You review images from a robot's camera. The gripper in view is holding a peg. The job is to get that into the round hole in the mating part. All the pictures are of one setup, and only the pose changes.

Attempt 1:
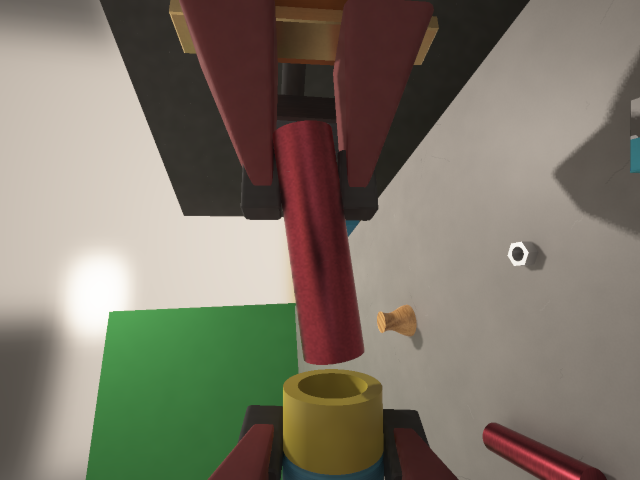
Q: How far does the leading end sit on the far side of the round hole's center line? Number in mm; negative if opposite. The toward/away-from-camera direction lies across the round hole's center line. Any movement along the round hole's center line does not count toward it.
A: 2.1
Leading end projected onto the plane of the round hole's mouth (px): (334, 381)
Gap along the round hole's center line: 7.2 mm

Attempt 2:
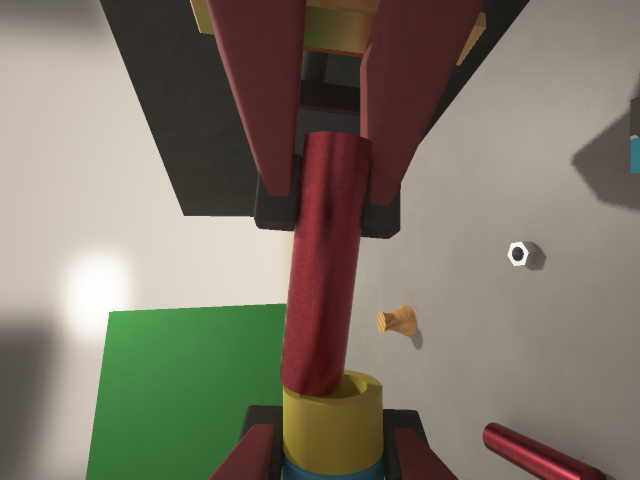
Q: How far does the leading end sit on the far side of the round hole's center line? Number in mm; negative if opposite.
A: -0.5
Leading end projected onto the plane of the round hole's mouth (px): (311, 385)
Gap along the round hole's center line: 1.7 mm

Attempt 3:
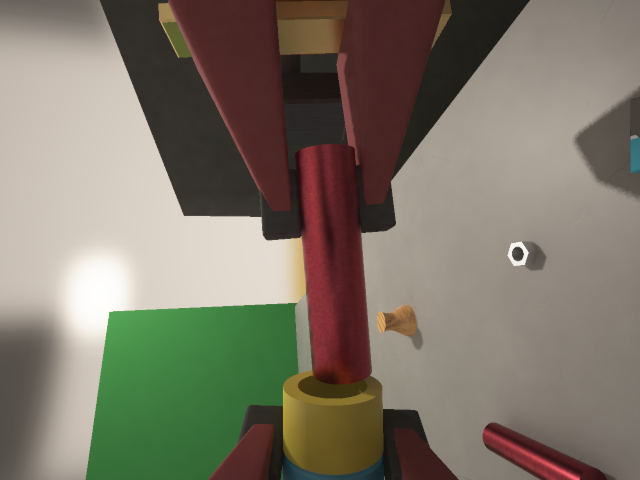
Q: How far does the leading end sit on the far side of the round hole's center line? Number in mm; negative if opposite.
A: 5.9
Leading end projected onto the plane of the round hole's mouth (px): (342, 376)
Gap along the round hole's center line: 1.6 mm

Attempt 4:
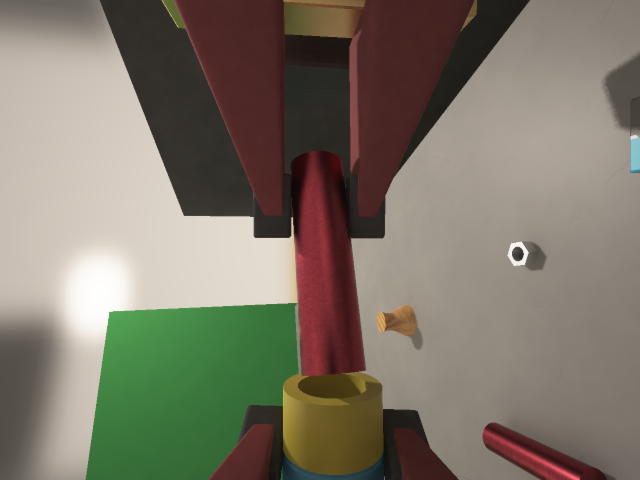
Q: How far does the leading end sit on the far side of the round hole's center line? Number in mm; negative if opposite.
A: -2.2
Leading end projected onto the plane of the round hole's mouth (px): (333, 387)
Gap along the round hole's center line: 3.7 mm
